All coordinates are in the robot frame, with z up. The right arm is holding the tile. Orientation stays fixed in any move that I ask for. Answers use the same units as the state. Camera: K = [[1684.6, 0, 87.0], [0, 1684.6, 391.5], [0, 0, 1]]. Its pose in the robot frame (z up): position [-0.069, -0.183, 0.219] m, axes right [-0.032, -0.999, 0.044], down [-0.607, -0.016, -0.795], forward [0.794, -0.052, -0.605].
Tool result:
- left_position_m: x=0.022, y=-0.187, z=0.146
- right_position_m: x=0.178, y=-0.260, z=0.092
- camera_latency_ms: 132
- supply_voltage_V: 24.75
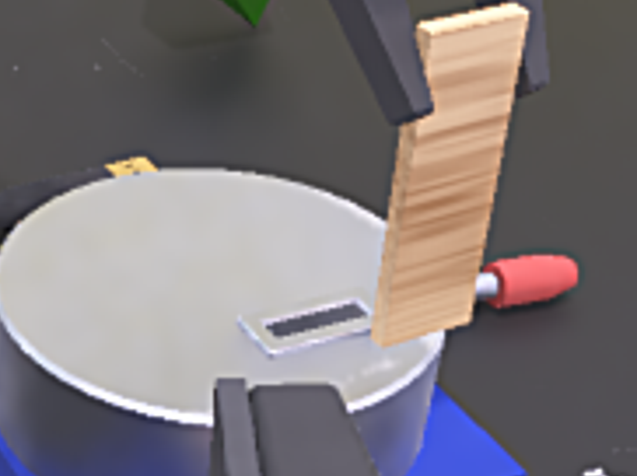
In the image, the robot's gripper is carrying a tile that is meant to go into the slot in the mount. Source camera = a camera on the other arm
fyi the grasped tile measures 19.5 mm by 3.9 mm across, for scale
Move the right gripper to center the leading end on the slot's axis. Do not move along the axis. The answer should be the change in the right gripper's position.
x=0.013, y=0.016, z=0.000

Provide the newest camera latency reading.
132 ms
